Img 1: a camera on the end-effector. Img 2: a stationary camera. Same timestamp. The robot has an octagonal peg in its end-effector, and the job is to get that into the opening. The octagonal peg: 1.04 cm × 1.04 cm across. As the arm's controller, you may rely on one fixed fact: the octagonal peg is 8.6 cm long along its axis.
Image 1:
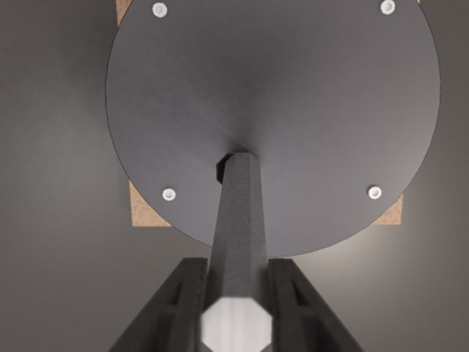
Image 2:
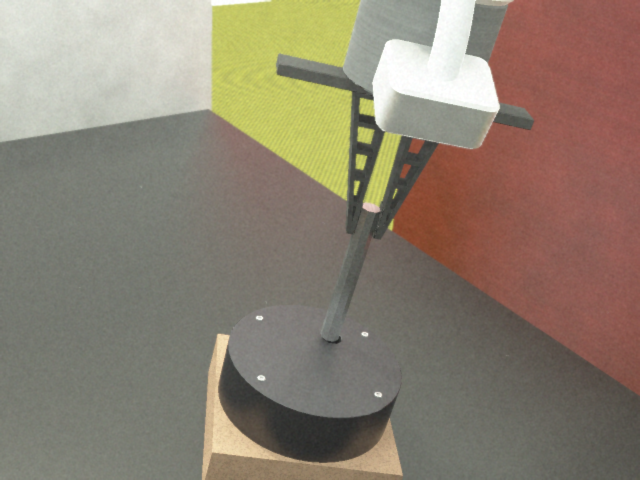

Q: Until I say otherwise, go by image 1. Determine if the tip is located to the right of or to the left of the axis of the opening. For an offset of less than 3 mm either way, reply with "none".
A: none
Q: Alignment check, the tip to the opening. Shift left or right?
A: Left
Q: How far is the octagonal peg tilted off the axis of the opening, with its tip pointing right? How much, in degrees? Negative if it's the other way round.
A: +1
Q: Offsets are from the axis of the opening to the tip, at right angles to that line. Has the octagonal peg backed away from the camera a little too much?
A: No
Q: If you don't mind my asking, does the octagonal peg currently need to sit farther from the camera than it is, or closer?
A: farther
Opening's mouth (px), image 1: (235, 172)
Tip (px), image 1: (242, 168)
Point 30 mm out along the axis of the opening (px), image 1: (235, 205)
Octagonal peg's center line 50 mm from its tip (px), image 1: (240, 233)
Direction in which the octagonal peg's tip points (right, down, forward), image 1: [0.03, -0.29, 0.96]
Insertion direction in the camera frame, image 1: [0.01, -0.29, 0.96]
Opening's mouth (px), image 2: (331, 337)
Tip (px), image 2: (329, 335)
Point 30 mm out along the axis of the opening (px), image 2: (344, 295)
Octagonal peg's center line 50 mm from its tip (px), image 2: (352, 264)
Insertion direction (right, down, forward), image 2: [-0.24, 0.86, 0.46]
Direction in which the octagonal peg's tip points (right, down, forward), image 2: [-0.25, 0.85, 0.45]
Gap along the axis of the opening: 1.7 mm
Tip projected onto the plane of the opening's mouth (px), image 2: (328, 338)
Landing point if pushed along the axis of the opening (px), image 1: (242, 167)
